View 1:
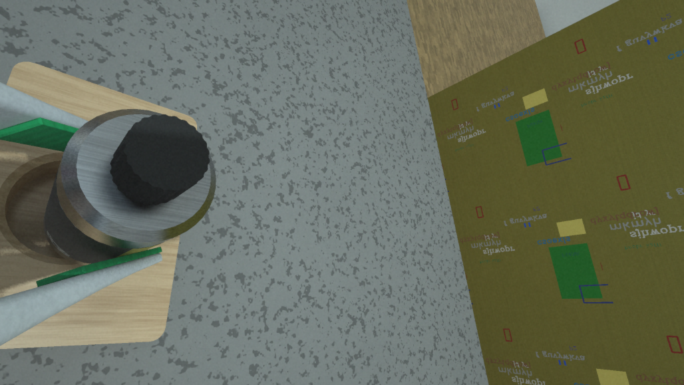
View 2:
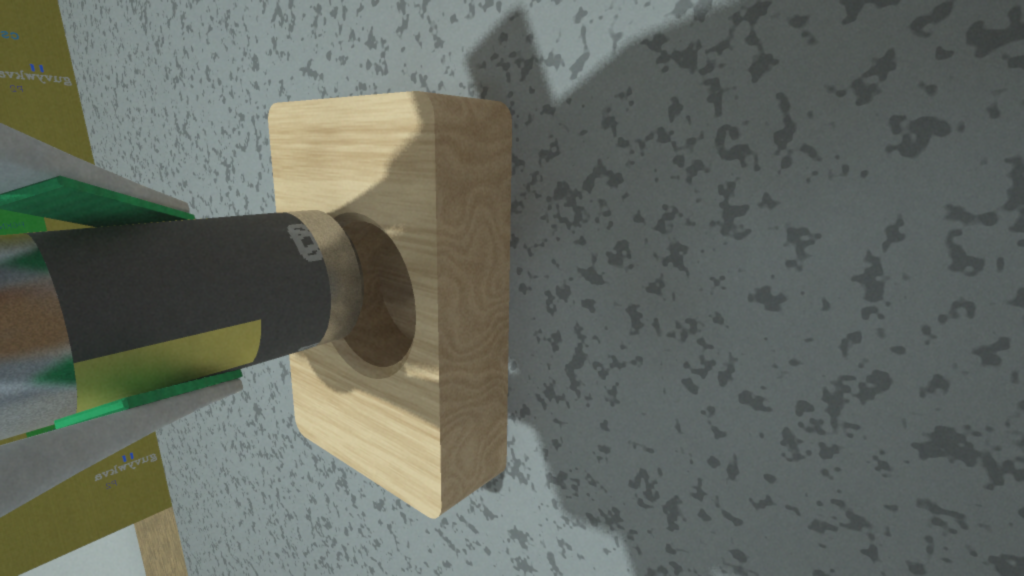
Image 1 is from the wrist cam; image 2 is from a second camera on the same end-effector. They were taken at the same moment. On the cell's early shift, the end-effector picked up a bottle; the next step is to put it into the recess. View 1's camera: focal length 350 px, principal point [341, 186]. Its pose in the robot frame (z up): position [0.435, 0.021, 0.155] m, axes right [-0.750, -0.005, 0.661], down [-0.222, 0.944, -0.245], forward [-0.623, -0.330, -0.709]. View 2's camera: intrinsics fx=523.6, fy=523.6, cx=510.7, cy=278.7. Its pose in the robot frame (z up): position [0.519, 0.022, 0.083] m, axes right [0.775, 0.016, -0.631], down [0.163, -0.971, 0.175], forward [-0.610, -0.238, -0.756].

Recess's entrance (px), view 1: [75, 206]
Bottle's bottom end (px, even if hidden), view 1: [100, 221]
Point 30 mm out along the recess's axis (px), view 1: [89, 182]
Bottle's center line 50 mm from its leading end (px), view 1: [140, 181]
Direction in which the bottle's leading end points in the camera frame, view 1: [-0.66, 0.24, 0.71]
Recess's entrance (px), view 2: [359, 297]
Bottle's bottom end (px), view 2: [330, 274]
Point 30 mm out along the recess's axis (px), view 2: [207, 333]
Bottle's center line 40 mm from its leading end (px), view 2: [103, 317]
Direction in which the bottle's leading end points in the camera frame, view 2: [0.63, -0.17, 0.76]
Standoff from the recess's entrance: 0.20 cm
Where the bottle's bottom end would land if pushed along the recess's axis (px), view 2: [338, 272]
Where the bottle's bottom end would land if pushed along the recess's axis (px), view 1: [99, 223]
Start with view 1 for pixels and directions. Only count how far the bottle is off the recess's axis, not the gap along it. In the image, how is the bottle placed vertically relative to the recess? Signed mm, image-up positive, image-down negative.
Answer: -4.2 mm
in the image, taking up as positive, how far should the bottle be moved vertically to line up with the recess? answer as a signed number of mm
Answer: +4.2 mm
